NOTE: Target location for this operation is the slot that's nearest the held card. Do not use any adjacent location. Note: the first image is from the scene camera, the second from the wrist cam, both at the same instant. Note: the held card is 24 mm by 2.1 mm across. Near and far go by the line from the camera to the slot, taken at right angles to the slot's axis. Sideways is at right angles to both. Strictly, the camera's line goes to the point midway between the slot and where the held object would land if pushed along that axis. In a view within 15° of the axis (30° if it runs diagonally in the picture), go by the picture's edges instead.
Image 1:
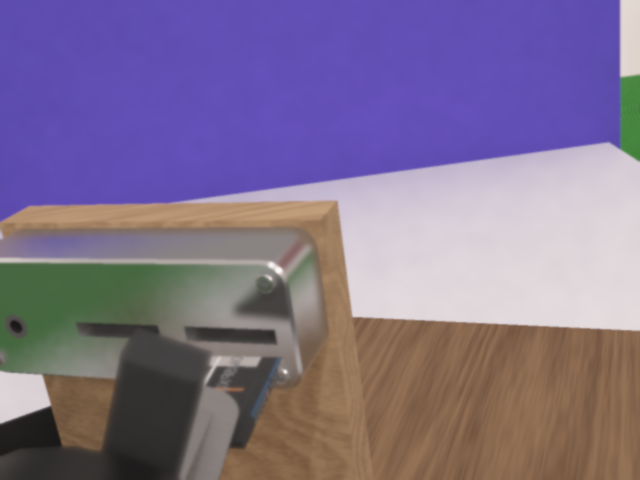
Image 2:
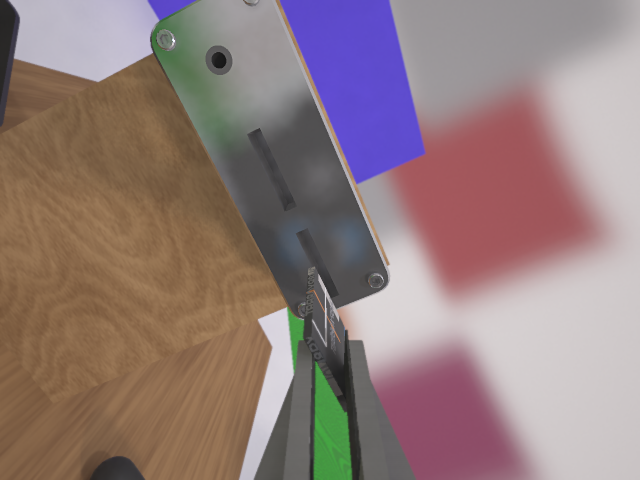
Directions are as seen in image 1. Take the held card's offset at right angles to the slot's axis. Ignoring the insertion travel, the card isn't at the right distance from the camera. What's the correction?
Move it farther from the camera.

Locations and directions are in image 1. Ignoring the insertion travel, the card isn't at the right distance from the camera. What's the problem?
It's too close to the camera.

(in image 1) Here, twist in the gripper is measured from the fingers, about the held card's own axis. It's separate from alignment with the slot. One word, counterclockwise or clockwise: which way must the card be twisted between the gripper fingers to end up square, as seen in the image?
clockwise

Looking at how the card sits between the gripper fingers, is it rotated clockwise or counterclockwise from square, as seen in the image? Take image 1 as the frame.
Counterclockwise

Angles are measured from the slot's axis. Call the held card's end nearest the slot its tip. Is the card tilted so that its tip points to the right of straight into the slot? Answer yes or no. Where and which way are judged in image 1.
no

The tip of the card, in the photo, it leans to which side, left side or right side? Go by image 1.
left

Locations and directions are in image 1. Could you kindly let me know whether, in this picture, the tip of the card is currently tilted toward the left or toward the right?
The tip is tilted toward the left.

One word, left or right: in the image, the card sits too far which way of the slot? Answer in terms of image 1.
right

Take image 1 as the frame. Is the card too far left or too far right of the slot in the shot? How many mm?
Right, 5 mm

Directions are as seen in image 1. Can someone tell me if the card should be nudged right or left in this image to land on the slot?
It should be nudged left.
